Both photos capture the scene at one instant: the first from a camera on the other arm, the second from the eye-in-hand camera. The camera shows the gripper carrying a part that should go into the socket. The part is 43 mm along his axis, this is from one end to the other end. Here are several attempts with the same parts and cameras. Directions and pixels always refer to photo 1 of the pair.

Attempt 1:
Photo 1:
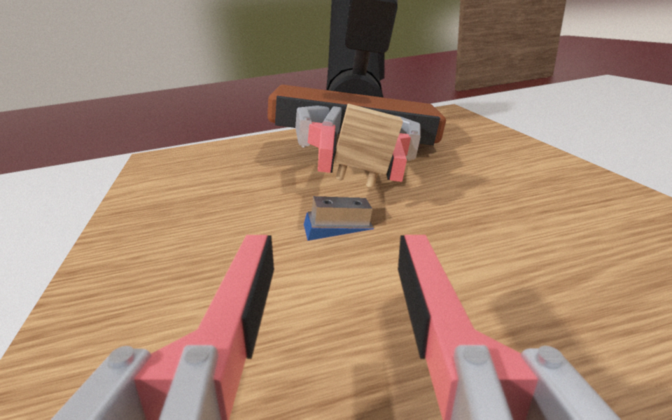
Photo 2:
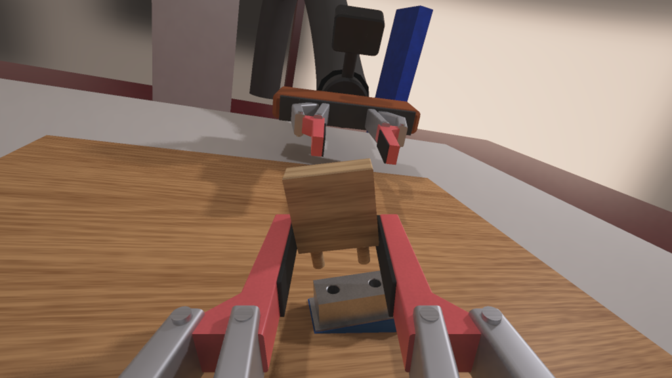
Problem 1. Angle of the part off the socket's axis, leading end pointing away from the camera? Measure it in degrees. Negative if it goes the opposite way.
-3
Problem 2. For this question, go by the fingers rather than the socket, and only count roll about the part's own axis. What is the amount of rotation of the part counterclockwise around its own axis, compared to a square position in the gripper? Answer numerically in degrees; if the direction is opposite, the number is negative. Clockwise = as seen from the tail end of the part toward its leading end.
0
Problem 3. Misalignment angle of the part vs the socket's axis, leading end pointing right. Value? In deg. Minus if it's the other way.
-7
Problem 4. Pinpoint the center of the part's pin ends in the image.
(354, 182)
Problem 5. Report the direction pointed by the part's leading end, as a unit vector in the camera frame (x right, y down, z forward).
[-0.24, 0.88, 0.40]

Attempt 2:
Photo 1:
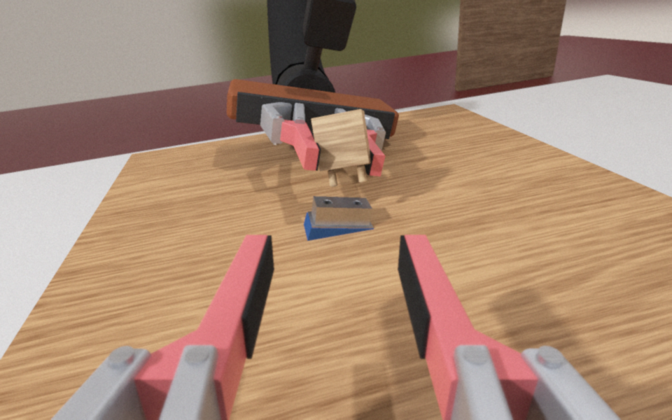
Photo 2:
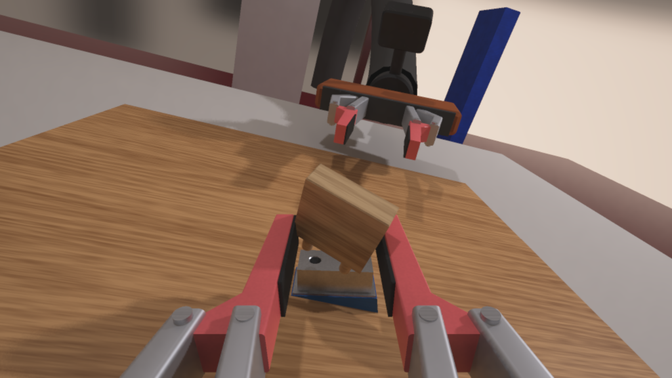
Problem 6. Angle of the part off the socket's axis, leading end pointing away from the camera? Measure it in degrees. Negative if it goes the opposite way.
-19
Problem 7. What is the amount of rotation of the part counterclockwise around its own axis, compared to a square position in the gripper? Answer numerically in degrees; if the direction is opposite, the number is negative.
-28
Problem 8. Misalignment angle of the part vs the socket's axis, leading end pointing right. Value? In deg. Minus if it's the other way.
17
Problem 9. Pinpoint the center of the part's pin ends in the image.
(348, 184)
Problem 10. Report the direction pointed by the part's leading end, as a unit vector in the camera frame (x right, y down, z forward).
[0.16, 0.98, 0.12]
